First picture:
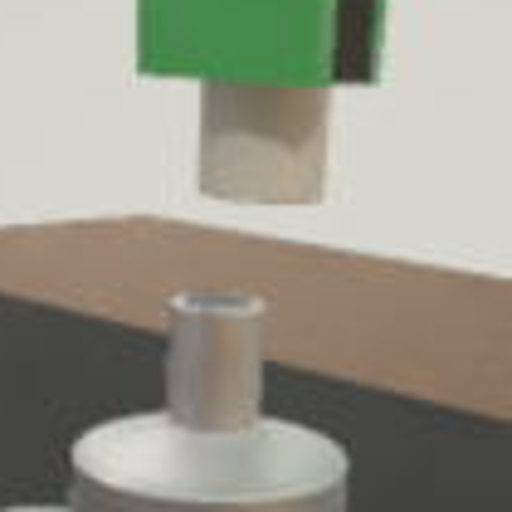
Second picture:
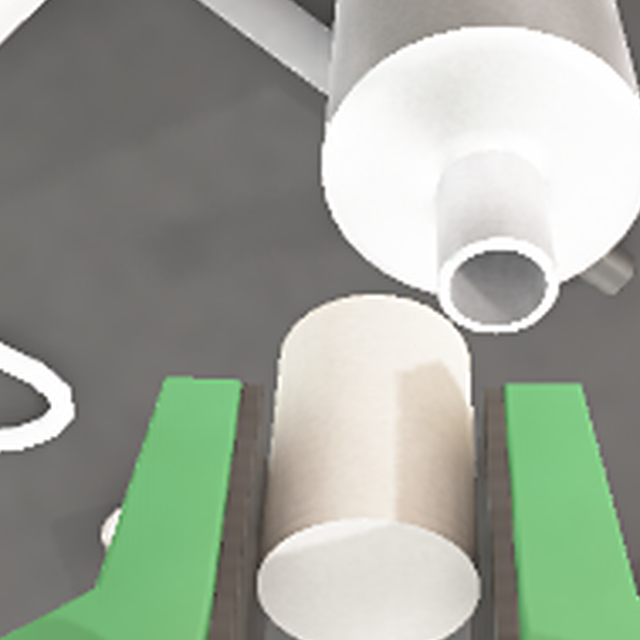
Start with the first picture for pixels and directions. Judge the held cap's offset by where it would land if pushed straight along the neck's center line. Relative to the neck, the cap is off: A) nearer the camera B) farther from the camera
B
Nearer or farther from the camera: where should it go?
nearer
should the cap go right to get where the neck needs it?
no
